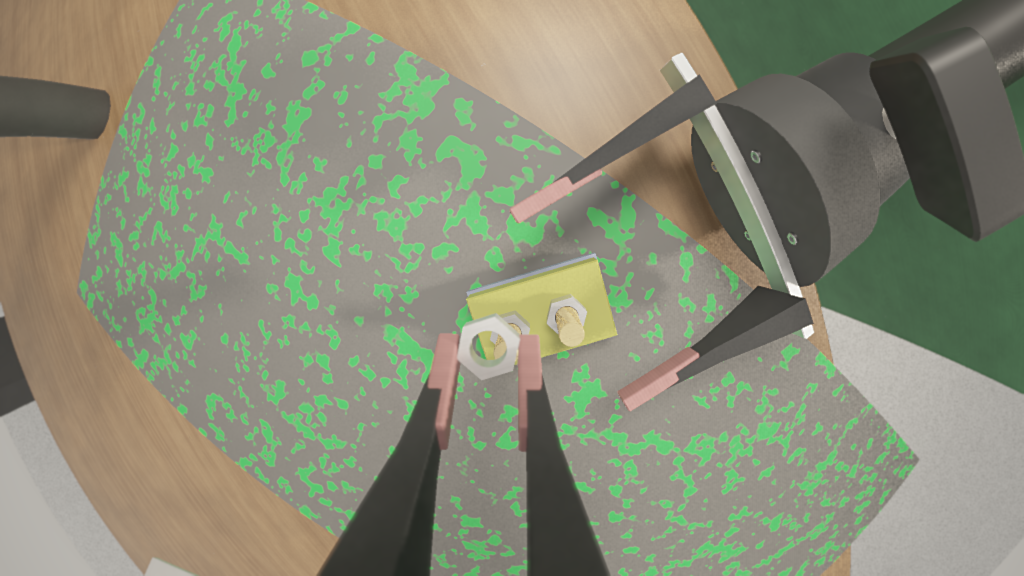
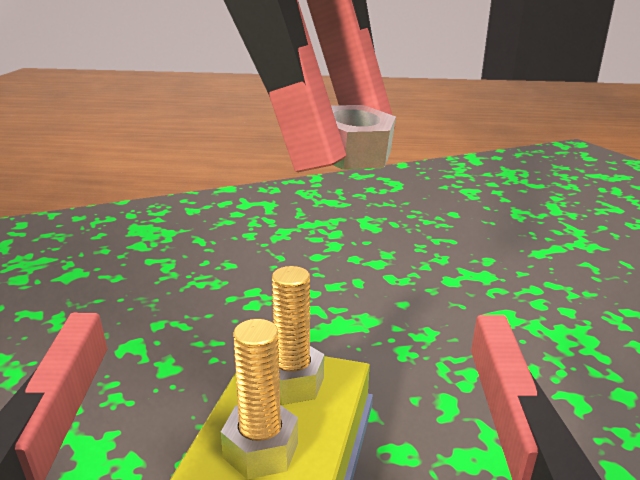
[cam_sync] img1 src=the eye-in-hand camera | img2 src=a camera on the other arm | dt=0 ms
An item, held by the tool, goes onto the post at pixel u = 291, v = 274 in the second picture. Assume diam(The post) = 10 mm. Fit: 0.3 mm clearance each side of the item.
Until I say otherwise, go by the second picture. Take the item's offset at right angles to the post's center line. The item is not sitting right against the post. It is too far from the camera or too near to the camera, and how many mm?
Too near to the camera, by 5.7 mm.
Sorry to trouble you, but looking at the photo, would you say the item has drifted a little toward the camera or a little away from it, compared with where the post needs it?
toward
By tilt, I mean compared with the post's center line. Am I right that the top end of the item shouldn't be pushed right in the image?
Yes
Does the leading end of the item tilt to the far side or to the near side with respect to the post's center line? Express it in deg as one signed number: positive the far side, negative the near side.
+6
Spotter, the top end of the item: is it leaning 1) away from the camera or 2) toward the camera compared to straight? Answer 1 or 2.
2
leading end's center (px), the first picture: (489, 343)
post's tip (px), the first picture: (505, 353)
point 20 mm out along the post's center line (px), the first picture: (501, 373)
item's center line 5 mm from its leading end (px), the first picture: (488, 346)
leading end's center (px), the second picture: (351, 154)
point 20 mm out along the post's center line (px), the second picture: (290, 201)
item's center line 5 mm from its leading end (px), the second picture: (354, 133)
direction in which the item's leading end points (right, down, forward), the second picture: [-0.08, 0.85, 0.53]
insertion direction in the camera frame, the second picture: [-0.01, 0.90, 0.44]
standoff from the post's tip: 33.6 mm
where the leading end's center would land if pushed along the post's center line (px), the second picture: (347, 286)
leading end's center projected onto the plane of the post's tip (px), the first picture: (499, 315)
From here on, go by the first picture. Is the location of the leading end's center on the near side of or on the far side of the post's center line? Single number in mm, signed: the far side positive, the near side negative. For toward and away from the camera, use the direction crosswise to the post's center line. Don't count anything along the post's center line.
-13.9
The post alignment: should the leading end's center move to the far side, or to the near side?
far side
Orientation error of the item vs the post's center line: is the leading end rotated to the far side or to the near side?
far side
